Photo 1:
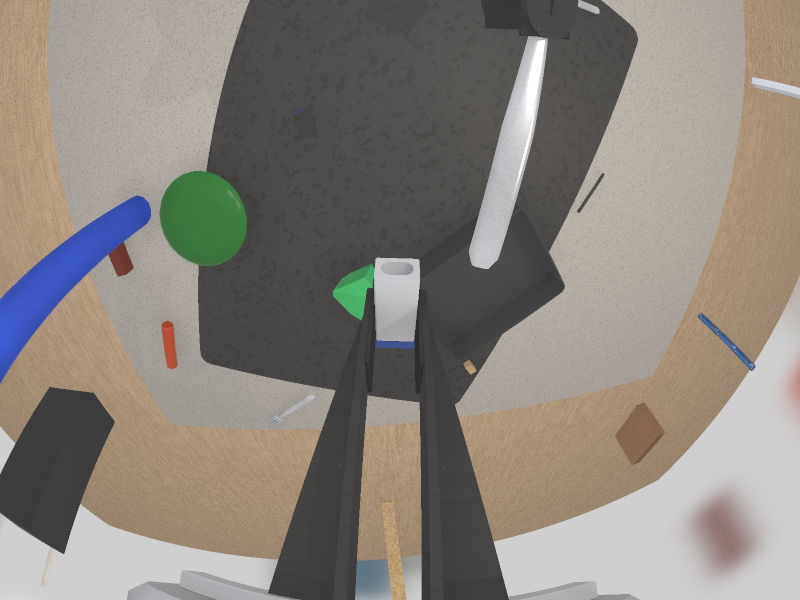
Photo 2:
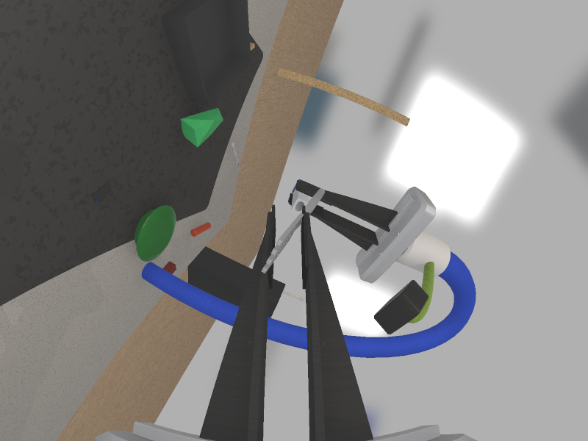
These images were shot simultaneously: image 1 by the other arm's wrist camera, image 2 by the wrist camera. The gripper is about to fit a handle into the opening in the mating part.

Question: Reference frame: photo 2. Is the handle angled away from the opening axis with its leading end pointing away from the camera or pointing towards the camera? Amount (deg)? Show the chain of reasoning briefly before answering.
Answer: Leading end at (321, 192)
50 mm back along its center line: (310, 207)
If it were straight, that would be at (323, 225)
The difference has a component of 15.9 px towards the camera
At about 1.13 px/mm, that's 15.9 / 1.13 = 14.1 mm
Its back end leans asin(14.1 / 50) = 16° that way, so its leading end points away from the camera
=> Away, 16°
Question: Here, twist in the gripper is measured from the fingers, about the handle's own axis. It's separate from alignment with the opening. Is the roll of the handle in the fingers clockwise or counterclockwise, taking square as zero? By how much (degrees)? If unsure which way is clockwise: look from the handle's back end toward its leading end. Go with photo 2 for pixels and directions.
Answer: Clockwise, 26°
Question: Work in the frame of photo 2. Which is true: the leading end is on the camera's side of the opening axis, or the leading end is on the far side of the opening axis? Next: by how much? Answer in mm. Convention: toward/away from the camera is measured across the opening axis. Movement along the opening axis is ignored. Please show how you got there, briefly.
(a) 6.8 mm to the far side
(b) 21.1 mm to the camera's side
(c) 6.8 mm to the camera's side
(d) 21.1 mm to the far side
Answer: Photo 2: leading end at (321, 192), opening at (299, 206)
Photo 1: leading end at (480, 266), opening at (397, 268)
Let g be the gap along the axis, d the offset away from photo 2's camera, and s the offset to the right in photo 2
s ≈ 20.3 mm
In photo 2 it looks -14.0 mm out along the axis: 0.53 g + 0.84 d - 0.07 s = -14.0
In photo 1 it looks 1.8 mm out along the axis: 0.77 g - 0.28 d - 0.57 s = 1.8
Solving: g = 9.7 mm, d = -21.1 mm
=> b
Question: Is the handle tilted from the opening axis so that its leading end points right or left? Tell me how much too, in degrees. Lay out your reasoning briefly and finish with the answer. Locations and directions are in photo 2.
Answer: Leading end at (321, 192)
50 mm back along its center line: (310, 207)
If it were straight, that would be at (323, 225)
The difference has a component of 13.5 px left
At about 1.37 px/mm, that's 13.5 / 1.37 = 9.9 mm
Its back end leans asin(9.9 / 50) = 11° that way, so its leading end points right
=> Right, 11°
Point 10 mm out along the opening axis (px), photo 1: (397, 246)
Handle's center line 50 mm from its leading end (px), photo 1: (520, 120)
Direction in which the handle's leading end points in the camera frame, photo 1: [-0.20, 0.87, 0.45]
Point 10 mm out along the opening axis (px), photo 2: (299, 212)
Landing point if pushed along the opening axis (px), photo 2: (320, 187)
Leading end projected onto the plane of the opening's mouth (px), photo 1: (474, 287)
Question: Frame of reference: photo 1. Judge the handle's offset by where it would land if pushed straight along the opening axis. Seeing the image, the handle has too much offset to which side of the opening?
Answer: The right
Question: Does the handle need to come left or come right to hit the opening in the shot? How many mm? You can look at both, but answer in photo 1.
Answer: Left, 28.9 mm
